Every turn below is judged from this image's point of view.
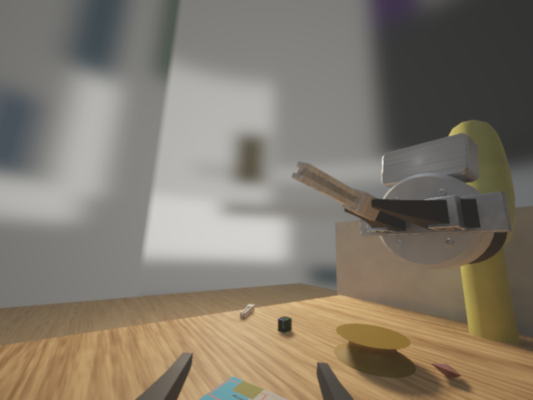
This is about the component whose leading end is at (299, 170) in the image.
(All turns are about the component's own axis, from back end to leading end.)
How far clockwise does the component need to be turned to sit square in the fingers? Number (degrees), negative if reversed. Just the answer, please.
-25.9
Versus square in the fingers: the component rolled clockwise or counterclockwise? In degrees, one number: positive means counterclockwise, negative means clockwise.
-25.9
